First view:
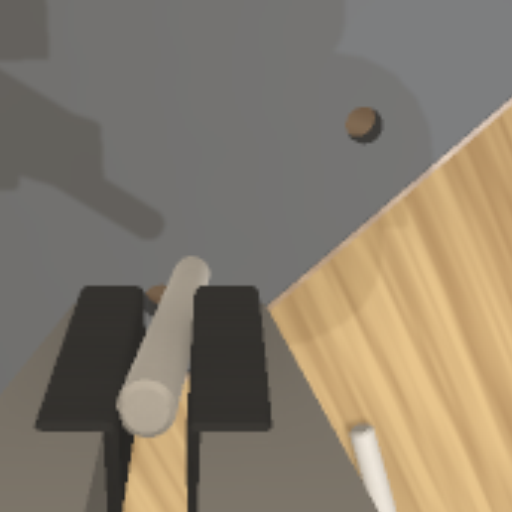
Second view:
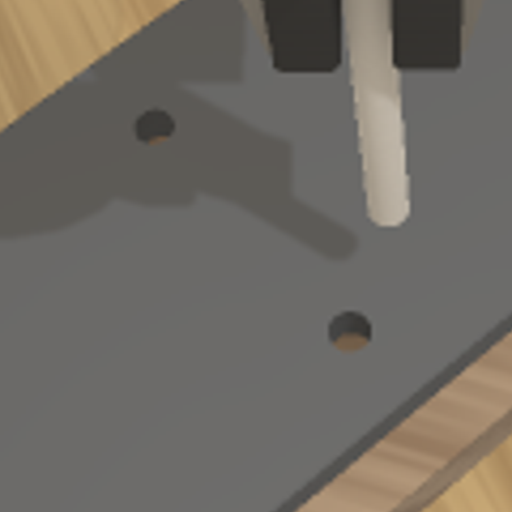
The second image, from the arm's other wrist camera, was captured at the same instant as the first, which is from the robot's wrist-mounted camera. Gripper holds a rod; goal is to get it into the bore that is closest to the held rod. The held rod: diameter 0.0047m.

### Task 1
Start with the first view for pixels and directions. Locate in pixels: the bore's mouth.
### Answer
(160,302)
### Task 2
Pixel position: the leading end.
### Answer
(192,273)
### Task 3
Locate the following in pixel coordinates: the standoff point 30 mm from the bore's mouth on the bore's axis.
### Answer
(152,380)
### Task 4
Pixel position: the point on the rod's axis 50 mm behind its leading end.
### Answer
(156,378)
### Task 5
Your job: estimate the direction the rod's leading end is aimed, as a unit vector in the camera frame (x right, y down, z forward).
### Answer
[0.05, -0.23, 0.97]
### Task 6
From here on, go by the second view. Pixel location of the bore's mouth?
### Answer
(349,331)
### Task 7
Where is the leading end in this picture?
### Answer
(389,212)
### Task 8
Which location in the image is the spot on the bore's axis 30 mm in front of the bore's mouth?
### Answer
(341,219)
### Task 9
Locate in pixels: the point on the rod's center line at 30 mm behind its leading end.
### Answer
(372,43)
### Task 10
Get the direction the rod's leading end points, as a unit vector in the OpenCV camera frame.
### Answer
[0.04, 0.41, 0.91]
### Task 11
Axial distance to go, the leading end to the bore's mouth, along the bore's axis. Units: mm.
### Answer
14.6 mm
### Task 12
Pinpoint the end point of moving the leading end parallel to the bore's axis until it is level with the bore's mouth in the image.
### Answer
(389,266)
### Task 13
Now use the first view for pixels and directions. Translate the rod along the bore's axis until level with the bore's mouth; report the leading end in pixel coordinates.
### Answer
(192,244)
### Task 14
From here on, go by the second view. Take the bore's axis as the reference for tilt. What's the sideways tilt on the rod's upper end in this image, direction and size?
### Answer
Left, 3°
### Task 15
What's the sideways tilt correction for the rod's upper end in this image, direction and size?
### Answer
Right, 3°
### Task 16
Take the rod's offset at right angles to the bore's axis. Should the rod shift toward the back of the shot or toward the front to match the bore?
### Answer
Toward the front
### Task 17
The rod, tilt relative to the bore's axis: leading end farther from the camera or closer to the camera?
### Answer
closer
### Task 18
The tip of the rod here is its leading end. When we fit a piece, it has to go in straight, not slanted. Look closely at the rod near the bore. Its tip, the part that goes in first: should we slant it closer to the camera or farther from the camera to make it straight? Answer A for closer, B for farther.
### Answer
B
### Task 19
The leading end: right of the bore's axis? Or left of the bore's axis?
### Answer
right
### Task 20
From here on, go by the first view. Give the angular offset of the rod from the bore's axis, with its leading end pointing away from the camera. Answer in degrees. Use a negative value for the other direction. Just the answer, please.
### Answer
6
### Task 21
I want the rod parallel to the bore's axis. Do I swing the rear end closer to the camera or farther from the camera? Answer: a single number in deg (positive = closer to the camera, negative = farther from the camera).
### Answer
-6
